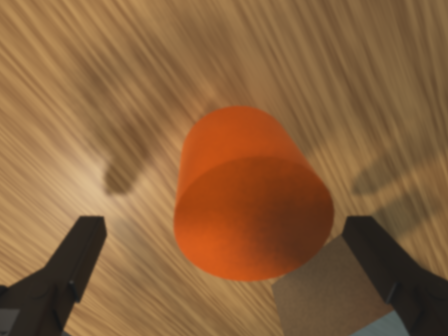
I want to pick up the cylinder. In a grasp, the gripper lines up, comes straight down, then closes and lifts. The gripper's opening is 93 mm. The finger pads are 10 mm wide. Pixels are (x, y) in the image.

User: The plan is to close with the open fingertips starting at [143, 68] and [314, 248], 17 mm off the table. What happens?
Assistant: It's held firmly, and lifts cleanly.
